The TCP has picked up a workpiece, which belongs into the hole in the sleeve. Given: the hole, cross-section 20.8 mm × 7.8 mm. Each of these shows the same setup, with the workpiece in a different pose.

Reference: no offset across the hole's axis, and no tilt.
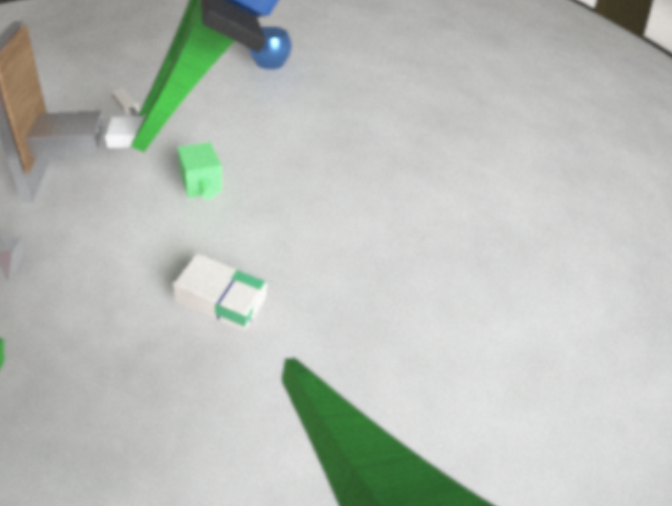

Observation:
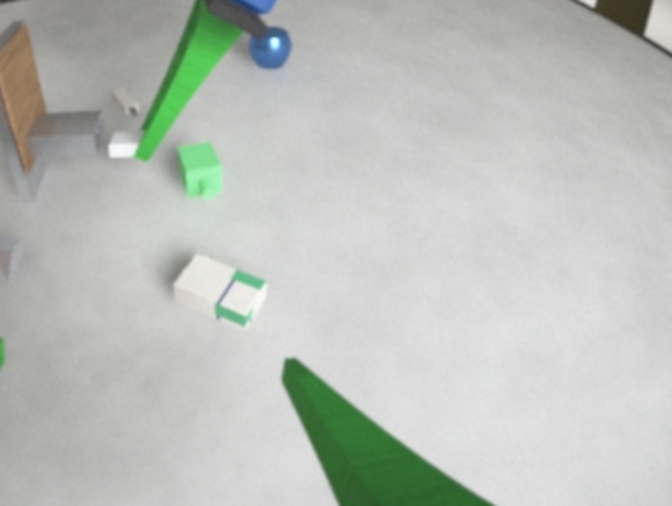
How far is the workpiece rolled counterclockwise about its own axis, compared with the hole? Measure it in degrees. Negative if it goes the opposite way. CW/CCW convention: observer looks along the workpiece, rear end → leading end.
-12

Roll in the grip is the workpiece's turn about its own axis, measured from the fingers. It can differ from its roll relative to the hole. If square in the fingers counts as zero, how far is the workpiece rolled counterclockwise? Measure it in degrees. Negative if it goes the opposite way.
-4

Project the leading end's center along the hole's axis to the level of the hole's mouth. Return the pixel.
[100, 144]

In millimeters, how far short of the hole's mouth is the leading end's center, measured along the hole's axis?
6.8 mm
